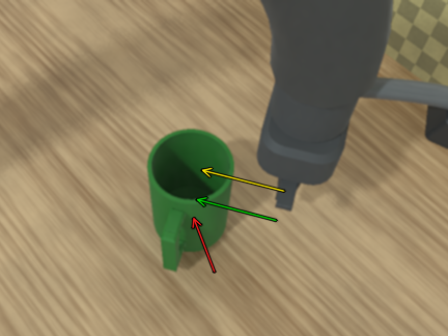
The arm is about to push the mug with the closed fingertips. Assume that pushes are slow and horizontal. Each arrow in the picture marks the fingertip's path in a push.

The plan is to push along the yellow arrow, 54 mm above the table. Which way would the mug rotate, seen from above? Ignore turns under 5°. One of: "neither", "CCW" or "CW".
CCW
